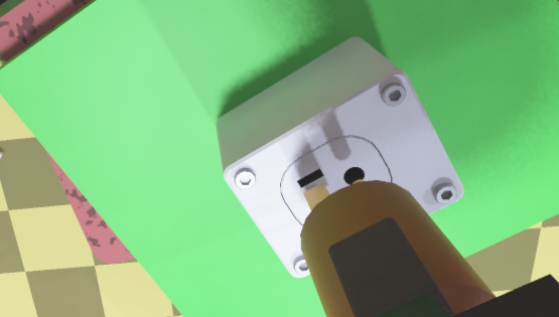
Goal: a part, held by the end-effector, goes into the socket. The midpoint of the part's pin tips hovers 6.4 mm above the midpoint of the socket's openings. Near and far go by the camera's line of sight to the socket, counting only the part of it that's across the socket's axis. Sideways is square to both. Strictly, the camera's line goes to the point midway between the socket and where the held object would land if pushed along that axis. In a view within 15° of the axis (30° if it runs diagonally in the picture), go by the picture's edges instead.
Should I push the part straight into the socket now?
Yes. It's lined up and straight, so slide it straight in.
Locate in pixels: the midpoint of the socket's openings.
(335, 185)
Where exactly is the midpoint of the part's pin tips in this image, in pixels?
(340, 196)
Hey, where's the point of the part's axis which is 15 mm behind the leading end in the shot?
(355, 222)
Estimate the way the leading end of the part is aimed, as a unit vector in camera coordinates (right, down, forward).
[0.01, -0.43, 0.90]
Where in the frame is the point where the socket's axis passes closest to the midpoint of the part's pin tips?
(341, 196)
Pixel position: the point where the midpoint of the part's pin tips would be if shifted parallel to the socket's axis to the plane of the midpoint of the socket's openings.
(334, 186)
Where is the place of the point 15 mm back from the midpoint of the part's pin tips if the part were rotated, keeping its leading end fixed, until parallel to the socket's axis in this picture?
(354, 223)
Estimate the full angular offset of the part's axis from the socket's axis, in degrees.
1°
